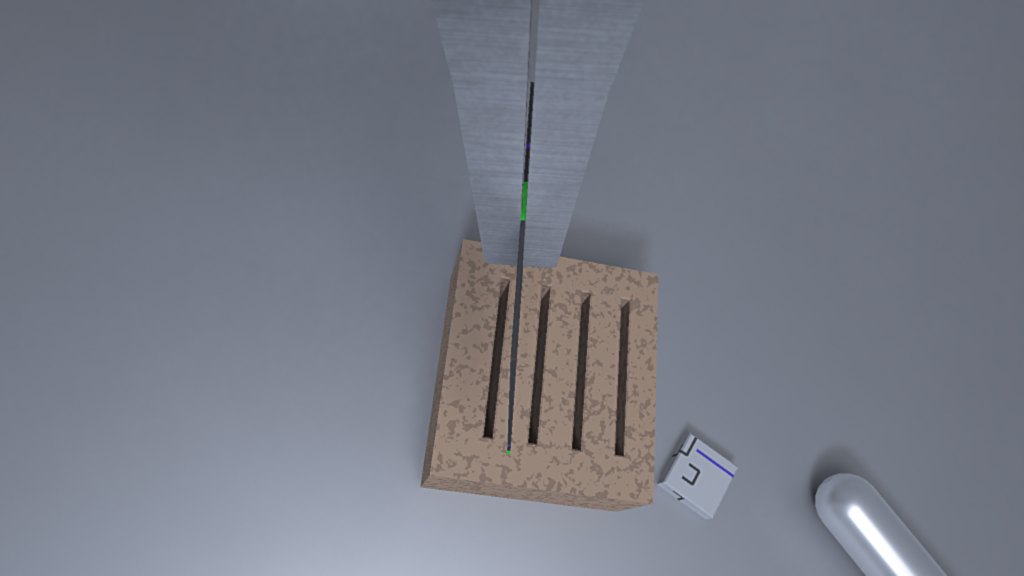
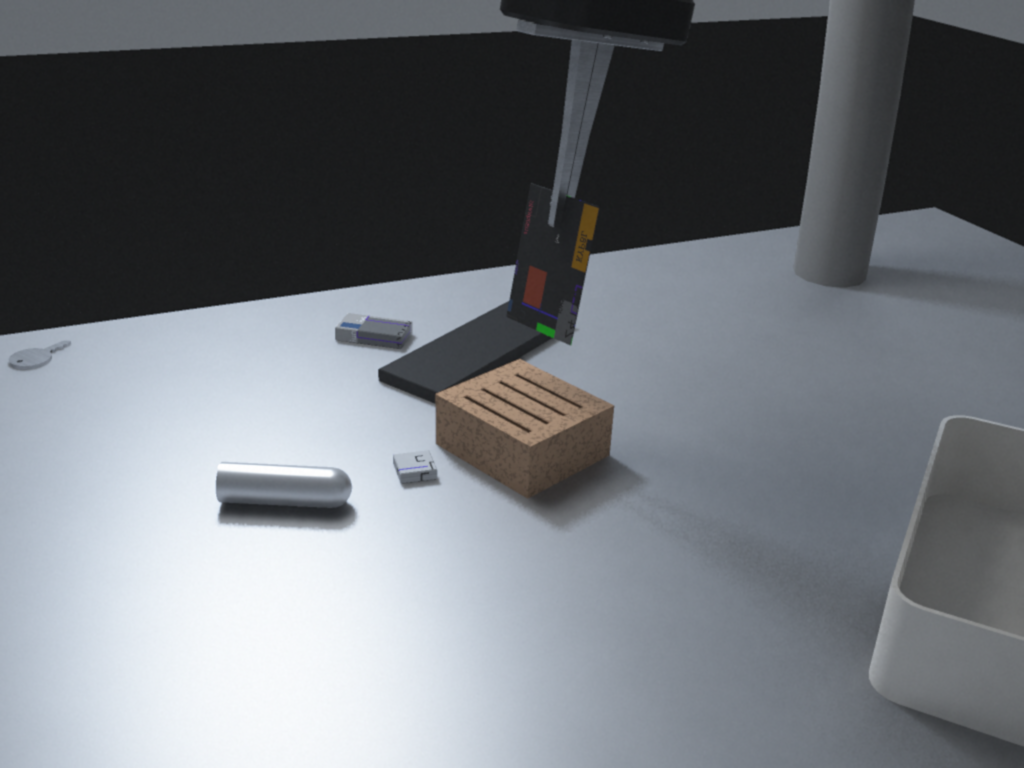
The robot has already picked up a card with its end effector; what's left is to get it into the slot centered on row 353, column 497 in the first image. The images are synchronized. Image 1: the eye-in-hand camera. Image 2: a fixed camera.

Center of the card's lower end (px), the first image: x=515, y=358
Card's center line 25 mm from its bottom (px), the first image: x=517, y=328
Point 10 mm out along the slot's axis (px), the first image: x=503, y=345
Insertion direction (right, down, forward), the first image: [-0.21, 0.36, 0.91]
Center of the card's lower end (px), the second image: x=537, y=330
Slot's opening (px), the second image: x=548, y=390
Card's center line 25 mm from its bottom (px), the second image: x=545, y=292
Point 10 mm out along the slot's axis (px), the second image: x=549, y=376
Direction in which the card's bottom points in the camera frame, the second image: [-0.17, 0.92, 0.34]
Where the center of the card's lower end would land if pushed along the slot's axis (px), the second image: x=535, y=383
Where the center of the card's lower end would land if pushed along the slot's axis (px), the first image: x=492, y=388

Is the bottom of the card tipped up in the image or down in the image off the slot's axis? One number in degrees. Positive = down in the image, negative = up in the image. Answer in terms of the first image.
1

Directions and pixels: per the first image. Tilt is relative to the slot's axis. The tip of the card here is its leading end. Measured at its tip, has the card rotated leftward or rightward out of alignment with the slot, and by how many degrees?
Rightward, 11°

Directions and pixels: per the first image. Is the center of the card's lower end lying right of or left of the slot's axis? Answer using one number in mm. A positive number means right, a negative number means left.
-2

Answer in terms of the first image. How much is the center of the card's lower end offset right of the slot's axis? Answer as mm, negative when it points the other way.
-2

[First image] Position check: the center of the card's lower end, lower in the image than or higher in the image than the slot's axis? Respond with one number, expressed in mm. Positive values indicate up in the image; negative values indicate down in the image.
-12

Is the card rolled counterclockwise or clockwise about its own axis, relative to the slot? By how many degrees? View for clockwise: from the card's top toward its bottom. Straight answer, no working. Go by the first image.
2 deg counterclockwise

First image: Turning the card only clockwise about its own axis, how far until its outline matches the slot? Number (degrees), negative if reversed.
2
